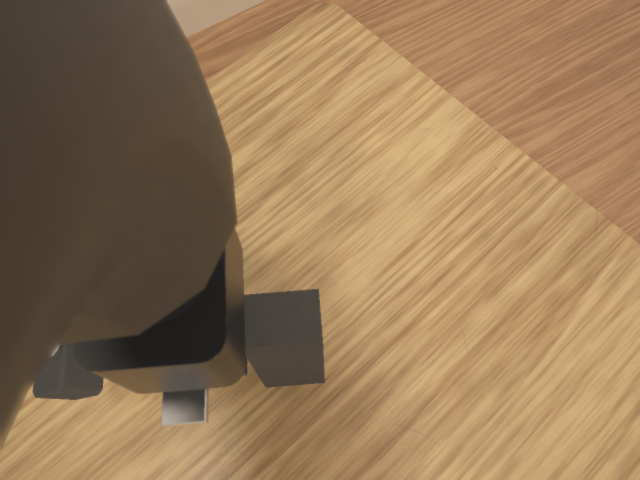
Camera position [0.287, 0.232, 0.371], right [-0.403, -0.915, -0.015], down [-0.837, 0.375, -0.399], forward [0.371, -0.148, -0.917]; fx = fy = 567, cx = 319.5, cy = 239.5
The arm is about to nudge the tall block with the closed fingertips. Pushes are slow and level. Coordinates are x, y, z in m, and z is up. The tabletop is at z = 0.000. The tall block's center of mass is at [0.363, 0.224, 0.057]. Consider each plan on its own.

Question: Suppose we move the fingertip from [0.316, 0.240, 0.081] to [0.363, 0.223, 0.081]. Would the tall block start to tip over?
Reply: Yes.

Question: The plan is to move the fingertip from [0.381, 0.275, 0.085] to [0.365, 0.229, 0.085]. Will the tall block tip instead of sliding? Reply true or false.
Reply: true
